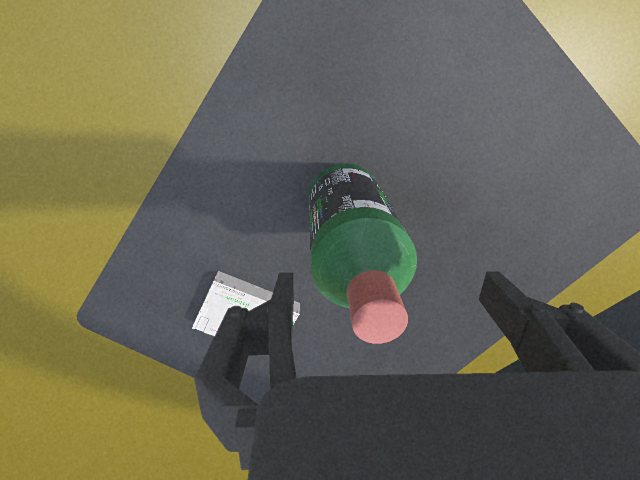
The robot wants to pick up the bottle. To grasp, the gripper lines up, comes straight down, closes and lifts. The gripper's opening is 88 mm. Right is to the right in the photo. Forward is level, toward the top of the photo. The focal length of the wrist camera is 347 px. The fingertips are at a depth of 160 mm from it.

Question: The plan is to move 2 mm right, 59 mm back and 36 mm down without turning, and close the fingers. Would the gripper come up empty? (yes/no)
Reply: yes

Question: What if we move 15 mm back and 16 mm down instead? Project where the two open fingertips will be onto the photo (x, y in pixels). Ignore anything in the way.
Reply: (295, 293) and (462, 292)

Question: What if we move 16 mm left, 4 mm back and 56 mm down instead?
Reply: (269, 239) and (413, 239)

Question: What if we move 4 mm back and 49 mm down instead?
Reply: (296, 245) and (443, 245)

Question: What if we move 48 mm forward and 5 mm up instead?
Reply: (288, 190) and (514, 191)

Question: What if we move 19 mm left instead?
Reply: (252, 288) and (442, 287)

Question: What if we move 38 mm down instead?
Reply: (295, 248) and (451, 248)

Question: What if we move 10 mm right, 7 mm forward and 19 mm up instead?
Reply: (315, 300) and (529, 298)

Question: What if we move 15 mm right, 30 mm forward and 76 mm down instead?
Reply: (319, 173) and (460, 174)
